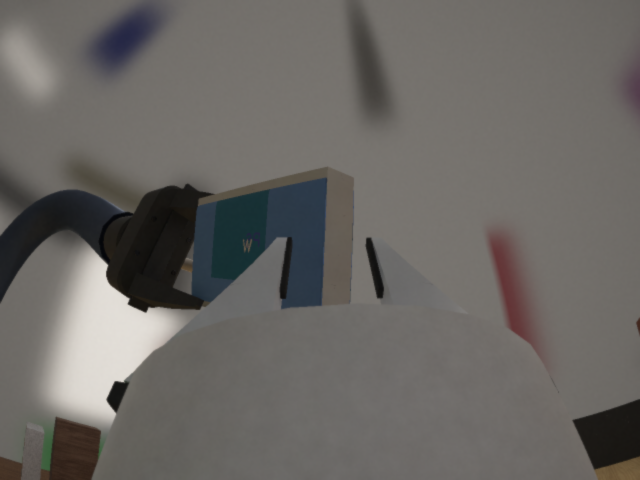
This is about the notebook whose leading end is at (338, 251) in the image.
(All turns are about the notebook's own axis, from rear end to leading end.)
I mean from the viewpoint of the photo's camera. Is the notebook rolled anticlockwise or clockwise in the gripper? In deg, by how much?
anticlockwise, 22 degrees
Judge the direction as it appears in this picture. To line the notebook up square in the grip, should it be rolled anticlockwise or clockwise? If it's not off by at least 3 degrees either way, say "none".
clockwise
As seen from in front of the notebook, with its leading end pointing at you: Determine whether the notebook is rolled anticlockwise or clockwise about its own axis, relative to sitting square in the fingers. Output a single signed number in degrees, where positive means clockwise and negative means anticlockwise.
-22
